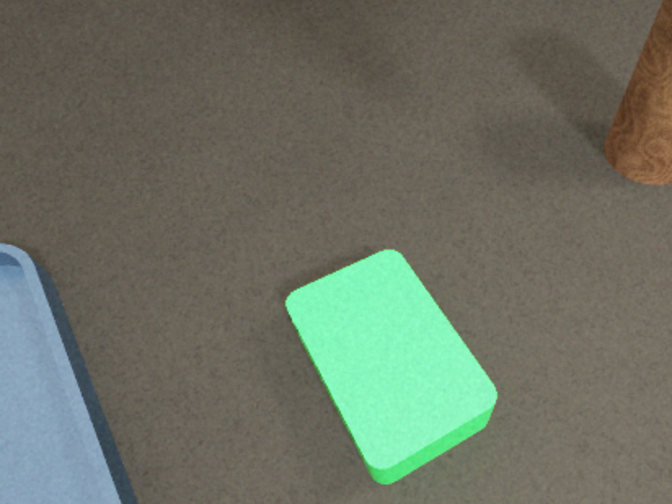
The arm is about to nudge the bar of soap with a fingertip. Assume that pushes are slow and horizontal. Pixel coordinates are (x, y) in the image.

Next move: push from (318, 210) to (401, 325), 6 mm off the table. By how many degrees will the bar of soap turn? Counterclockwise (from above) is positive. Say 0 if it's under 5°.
-22
